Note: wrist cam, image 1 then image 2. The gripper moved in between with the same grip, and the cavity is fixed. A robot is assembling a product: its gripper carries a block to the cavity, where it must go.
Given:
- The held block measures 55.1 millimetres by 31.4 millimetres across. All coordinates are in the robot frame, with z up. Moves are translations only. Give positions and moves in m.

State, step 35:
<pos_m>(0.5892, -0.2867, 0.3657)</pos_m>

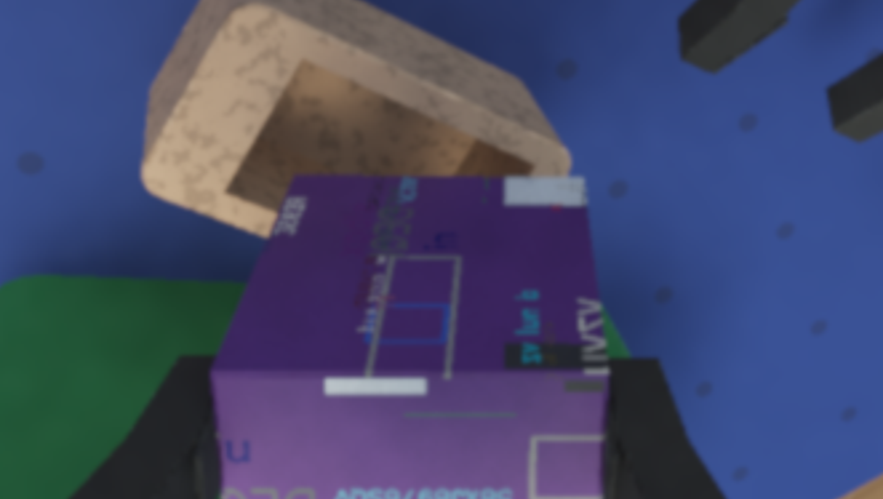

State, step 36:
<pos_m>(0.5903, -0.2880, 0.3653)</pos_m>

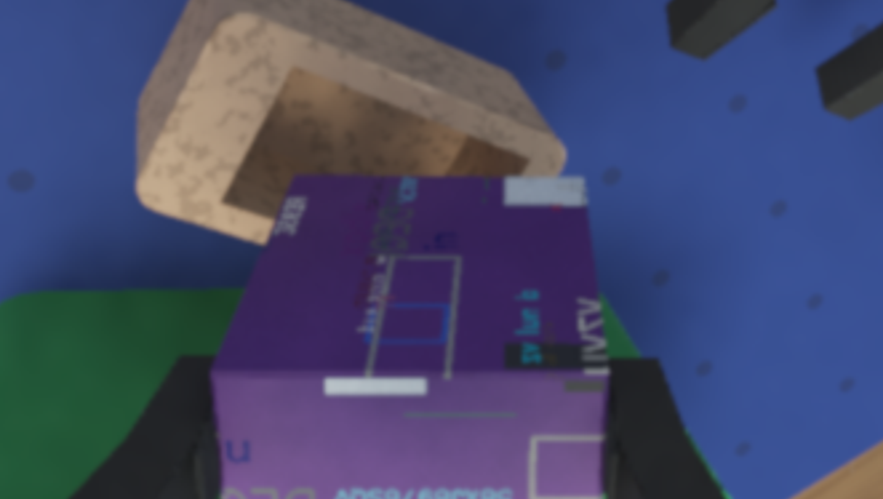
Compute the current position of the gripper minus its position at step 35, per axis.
(0.0011, -0.0013, -0.0004)
